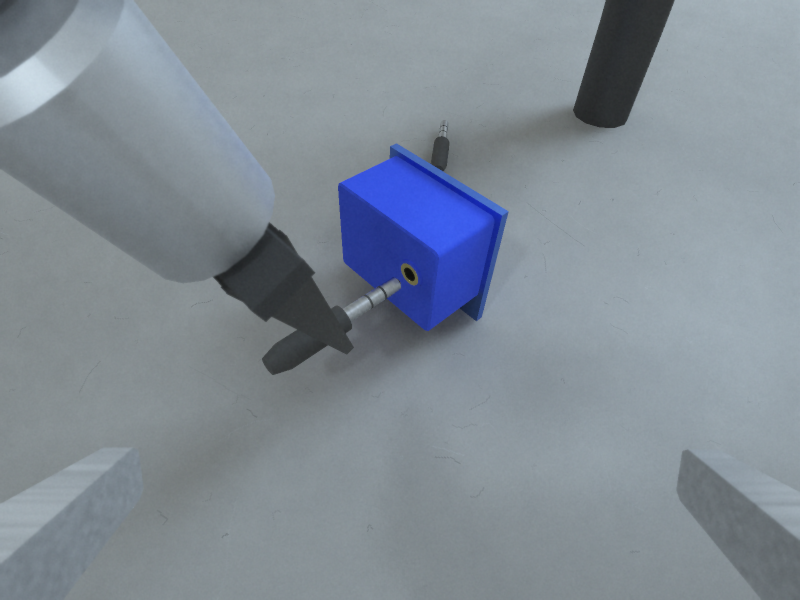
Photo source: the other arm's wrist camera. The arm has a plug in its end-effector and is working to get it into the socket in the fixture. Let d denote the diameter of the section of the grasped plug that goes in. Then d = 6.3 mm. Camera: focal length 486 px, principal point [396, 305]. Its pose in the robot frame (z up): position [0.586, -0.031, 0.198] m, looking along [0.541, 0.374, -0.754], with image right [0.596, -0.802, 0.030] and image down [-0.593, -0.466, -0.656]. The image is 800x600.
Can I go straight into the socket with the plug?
Yes. It's lined up and straight, so push it straight in.
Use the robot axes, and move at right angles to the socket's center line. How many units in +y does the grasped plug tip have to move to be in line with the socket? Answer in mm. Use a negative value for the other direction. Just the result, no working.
+0.1
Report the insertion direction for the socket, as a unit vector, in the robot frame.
[0.98, -0.19, 0.00]
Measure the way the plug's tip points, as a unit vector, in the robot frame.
[0.98, -0.19, 0.00]
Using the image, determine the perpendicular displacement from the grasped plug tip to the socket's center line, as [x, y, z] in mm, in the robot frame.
[0.0, 0.1, 0.2]
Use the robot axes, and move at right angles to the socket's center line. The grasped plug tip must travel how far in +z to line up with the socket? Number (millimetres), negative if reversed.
+0.2
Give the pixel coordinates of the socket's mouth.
[409, 274]
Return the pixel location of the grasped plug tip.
[397, 282]
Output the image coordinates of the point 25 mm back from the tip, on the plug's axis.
[352, 311]
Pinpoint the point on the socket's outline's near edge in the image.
[412, 272]
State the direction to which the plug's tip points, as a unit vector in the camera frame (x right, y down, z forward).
[0.73, -0.50, 0.46]
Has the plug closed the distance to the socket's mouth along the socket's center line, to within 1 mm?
No
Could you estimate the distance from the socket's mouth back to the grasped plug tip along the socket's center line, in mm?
7.2
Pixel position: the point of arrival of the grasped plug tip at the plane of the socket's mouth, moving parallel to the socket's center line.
[409, 274]
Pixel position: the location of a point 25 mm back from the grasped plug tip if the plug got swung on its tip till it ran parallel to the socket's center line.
[352, 311]
